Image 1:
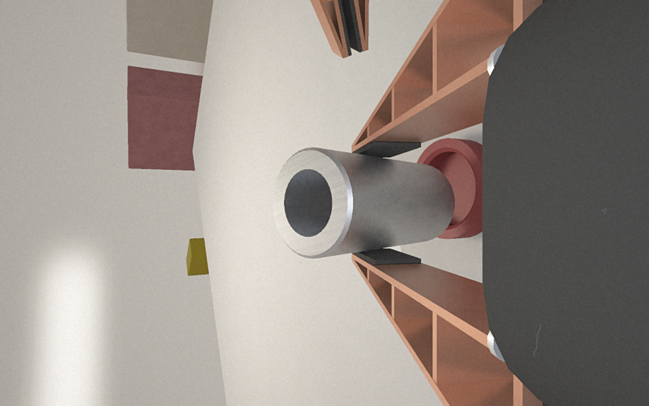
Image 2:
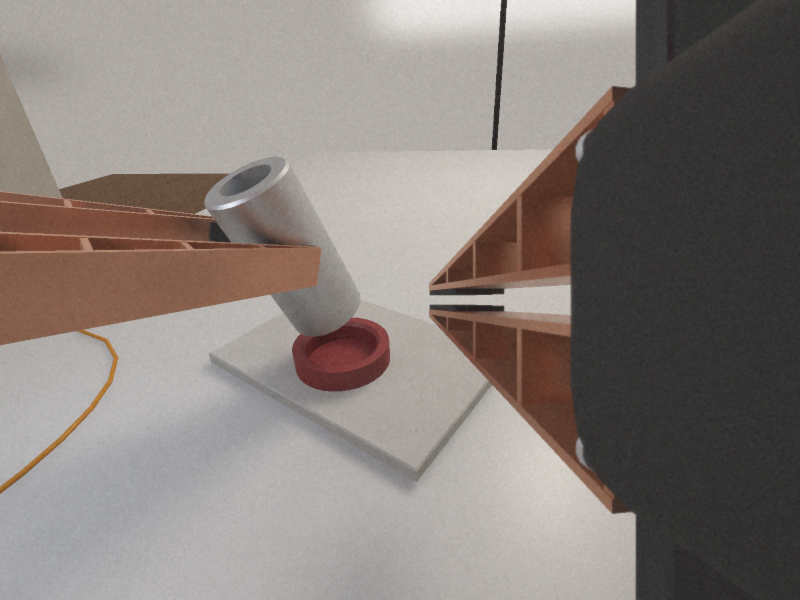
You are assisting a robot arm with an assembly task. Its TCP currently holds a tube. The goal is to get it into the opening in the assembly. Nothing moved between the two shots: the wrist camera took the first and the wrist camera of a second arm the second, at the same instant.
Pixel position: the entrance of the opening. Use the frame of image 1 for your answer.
[443, 188]
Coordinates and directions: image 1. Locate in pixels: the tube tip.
[417, 202]
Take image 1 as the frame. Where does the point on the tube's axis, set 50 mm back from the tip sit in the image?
[356, 202]
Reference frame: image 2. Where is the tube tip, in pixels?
[326, 308]
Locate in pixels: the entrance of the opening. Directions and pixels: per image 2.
[341, 342]
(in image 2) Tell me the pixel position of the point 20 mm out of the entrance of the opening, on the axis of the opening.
[336, 310]
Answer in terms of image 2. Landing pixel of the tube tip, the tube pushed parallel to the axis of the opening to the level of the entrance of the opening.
[331, 337]
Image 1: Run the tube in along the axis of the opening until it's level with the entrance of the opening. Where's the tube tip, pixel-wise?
[445, 202]
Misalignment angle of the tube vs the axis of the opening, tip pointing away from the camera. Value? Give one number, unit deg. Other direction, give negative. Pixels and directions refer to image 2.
10.4
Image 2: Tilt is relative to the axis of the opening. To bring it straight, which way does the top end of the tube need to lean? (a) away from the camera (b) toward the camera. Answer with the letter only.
a
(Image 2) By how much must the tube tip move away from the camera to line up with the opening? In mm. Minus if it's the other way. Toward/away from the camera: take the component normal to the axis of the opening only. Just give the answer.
-5.7
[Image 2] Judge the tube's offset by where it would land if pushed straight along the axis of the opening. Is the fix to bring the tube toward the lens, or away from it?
Toward the lens, 5.7 mm.
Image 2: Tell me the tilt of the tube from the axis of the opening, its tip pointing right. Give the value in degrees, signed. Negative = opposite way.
18.8
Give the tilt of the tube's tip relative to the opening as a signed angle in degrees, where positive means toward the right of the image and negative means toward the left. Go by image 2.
+18.8°
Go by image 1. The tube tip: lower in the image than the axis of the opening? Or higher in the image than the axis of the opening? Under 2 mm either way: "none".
Lower
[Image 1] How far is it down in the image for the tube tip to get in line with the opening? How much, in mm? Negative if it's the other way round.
-7.4
